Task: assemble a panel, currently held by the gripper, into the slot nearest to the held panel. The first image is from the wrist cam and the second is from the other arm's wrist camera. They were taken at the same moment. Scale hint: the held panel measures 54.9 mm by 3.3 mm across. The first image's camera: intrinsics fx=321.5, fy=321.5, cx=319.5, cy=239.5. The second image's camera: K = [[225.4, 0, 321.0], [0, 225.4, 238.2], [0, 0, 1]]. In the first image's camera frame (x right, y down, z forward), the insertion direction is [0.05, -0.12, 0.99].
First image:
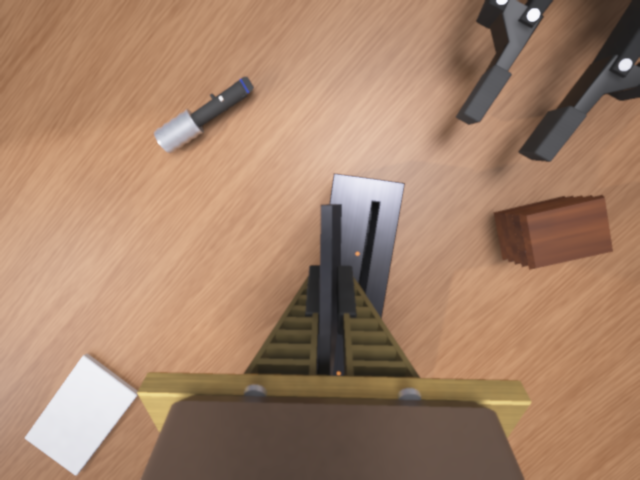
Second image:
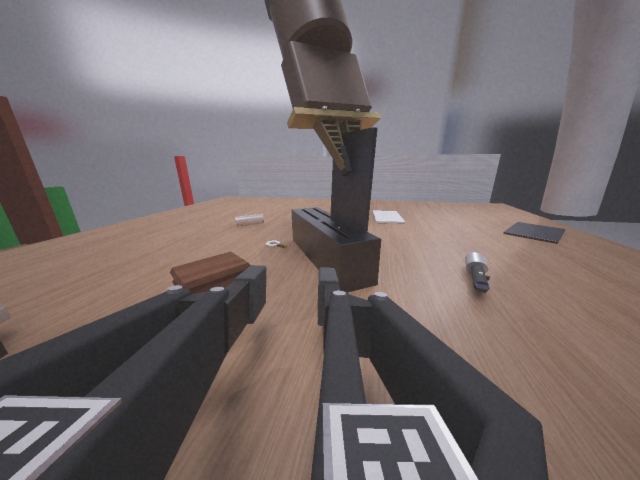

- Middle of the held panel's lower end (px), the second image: [346, 225]
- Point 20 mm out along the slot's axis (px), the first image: [371, 262]
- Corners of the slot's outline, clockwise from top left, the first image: [372, 200], [380, 202], [363, 307], [355, 305]
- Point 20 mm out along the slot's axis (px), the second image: [334, 207]
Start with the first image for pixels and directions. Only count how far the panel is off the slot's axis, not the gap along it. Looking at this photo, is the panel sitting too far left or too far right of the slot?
It's sitting too far left.
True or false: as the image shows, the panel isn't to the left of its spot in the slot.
False
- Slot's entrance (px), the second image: [333, 228]
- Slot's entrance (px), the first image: [367, 255]
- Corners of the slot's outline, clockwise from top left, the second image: [320, 221], [324, 221], [351, 237], [346, 238]
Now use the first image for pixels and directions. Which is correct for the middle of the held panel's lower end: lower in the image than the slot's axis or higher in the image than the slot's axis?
Lower
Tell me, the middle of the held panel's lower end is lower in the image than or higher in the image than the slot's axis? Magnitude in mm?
1 mm lower
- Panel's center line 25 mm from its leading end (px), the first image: [335, 266]
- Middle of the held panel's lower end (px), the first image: [337, 256]
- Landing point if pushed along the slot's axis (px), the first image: [337, 256]
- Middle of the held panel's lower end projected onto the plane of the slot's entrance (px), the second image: [346, 226]
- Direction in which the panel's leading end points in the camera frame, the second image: [-0.03, 0.95, 0.31]
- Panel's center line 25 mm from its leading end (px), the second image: [348, 199]
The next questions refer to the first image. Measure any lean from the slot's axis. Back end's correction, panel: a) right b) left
a
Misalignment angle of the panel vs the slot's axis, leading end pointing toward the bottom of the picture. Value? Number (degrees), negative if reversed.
0.1
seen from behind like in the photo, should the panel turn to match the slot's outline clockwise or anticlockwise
clockwise
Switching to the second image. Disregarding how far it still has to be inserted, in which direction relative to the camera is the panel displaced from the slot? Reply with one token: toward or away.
away
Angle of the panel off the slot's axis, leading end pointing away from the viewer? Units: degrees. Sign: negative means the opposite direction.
-1.3
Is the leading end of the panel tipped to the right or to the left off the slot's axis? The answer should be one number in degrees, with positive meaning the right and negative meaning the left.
-2.1
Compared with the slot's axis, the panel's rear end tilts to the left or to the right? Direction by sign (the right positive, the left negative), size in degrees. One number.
2.1
